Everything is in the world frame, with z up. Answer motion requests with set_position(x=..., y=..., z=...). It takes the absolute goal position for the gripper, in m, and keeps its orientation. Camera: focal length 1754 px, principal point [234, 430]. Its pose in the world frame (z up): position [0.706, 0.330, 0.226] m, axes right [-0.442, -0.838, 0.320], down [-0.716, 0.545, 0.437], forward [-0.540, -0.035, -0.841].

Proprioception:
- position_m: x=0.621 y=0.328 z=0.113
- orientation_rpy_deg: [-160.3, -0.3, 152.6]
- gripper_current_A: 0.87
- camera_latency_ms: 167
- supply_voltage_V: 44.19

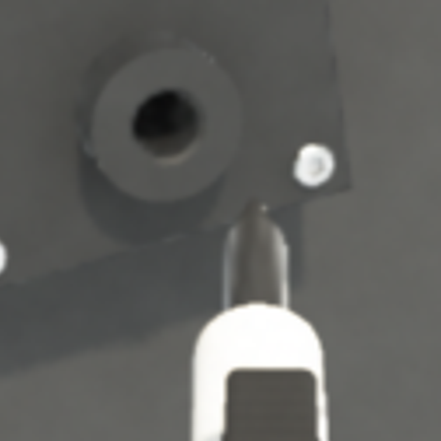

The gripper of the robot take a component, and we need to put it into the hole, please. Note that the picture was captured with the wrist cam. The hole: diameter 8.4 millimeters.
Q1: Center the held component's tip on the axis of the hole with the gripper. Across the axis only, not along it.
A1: set_position(x=0.618, y=0.328, z=0.113)
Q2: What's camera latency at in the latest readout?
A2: 167 ms
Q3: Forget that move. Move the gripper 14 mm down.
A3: set_position(x=0.621, y=0.328, z=0.099)
